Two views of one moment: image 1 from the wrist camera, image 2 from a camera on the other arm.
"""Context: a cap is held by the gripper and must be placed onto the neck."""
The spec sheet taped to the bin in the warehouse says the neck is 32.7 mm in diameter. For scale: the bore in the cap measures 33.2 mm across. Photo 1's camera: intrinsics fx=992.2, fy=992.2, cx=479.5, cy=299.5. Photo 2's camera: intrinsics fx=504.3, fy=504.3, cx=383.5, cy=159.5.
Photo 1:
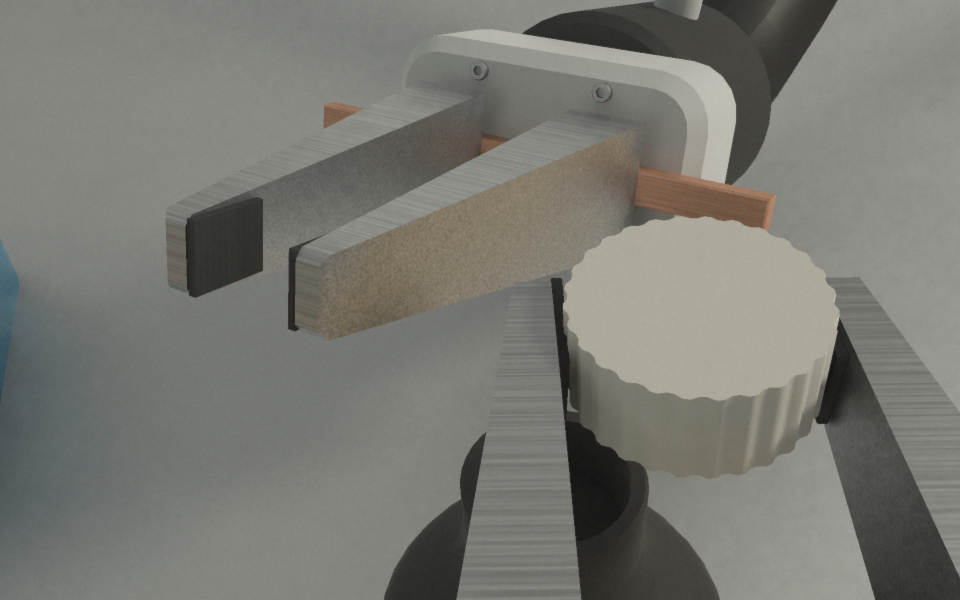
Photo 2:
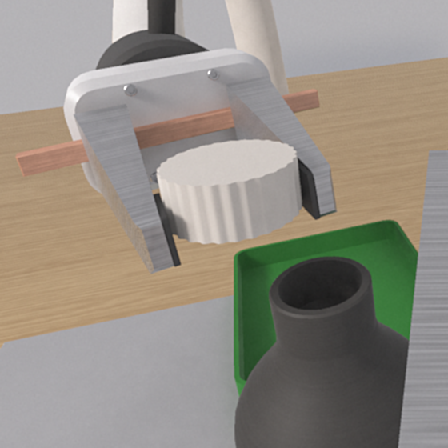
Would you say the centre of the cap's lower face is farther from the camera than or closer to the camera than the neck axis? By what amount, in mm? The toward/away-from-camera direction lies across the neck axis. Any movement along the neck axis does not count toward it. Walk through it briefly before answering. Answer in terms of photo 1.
Photo 1: lower end at (691, 377), neck at (553, 478)
Photo 2: lower end at (237, 211), neck at (320, 283)
Let g be the gap along the axis, d the offset away from photo 1's camera, and s the offset to the right in photo 1
s ≈ 20.3 mm
In photo 1 it looks 15.3 mm out along the axis: 0.61 g + 0.79 d - 0.08 s = 15.3
In photo 2 it looks 24.0 mm out along the axis: 0.83 g - 0.55 d - 0.07 s = 24.0
Solving: g = 29.7 mm, d = -1.5 mm
Answer: closer, 1.5 mm
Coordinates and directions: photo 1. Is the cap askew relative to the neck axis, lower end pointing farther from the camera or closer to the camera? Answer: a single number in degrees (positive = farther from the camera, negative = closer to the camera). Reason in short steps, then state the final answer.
If it were straight, the cap would be seen about 44° from end-on
It's seen about 43° from end-on
Its back end leans 44 - 43 = 1° closer to the camera, so its lower end points farther from the camera
Answer: +1
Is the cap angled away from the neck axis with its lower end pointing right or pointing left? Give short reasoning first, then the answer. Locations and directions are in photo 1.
Lower end at (691, 377)
10 mm back along its center line: (695, 329)
If it were straight, that would be at (698, 329)
The difference has a component of 3.1 px left
At about 7.2 px/mm, that's 3.1 / 7.2 = 0.4 mm
Its back end leans asin(0.4 / 10) = 2° that way, so its lower end points right
Answer: right
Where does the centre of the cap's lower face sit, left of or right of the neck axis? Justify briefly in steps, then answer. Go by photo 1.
Lower end at (691, 377), neck at (553, 478)
Gap along the axis ≈ 29.7 mm
Pushed straight on, it lands at (672, 498)
Its miss has a component of 120.3 px right
Scale that way ≈ 5.92 px/mm
Offset = 120.3 / 5.92 = 20.3 mm
Answer: right
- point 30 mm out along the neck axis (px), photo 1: (556, 356)
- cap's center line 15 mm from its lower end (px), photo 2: (229, 162)
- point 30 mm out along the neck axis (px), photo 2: (307, 197)
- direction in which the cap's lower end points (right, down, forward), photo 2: [0.04, 0.94, 0.34]
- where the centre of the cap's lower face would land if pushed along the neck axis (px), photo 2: (255, 297)
